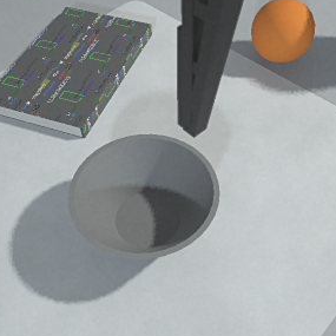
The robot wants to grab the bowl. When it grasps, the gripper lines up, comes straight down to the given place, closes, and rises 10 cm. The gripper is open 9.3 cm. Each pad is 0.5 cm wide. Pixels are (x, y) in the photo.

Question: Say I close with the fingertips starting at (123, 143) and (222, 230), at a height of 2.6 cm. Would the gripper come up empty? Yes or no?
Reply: No
